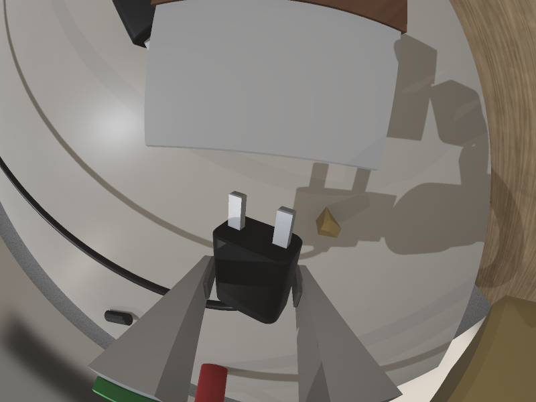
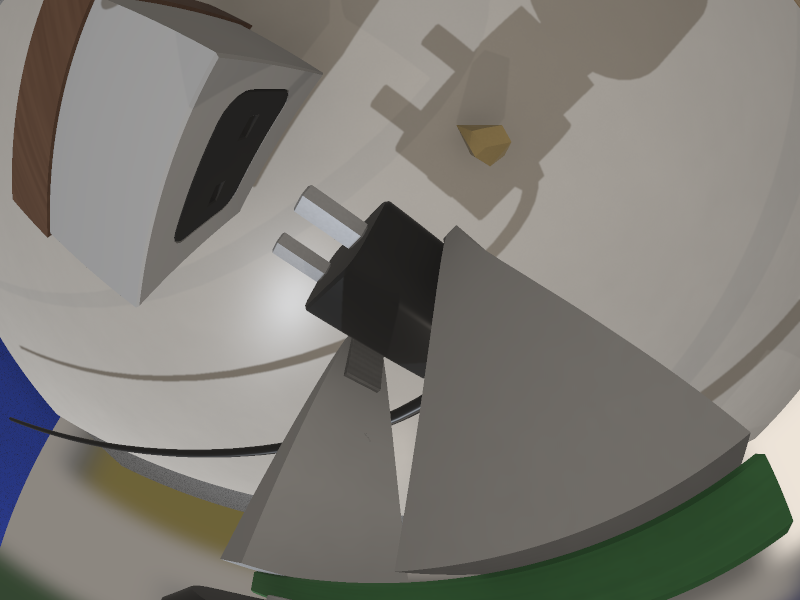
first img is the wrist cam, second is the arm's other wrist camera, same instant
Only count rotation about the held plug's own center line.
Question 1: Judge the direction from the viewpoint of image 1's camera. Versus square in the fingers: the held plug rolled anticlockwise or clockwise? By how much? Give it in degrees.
26 degrees clockwise

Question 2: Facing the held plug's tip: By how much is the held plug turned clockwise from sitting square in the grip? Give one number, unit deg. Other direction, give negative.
26

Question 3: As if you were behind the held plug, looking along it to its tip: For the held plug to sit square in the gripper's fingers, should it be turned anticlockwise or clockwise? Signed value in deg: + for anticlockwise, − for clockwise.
-26
